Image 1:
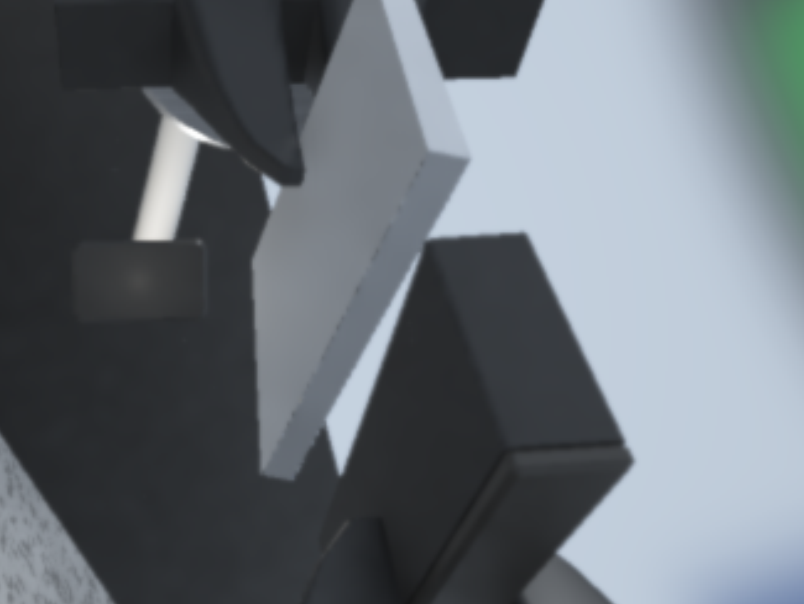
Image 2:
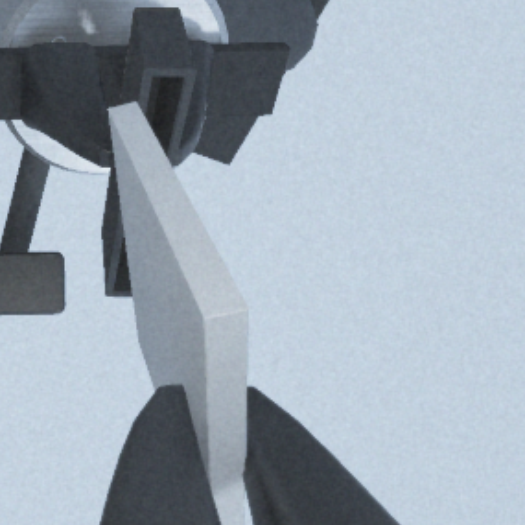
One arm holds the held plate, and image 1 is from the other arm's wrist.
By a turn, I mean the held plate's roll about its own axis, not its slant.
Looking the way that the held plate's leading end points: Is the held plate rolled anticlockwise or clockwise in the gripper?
Anticlockwise
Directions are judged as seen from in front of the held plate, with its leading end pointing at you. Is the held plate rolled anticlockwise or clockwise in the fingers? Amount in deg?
Clockwise, 12 deg
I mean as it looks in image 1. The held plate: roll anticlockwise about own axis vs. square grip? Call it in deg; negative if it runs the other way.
-12
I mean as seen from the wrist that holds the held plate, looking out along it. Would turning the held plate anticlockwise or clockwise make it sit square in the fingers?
Clockwise
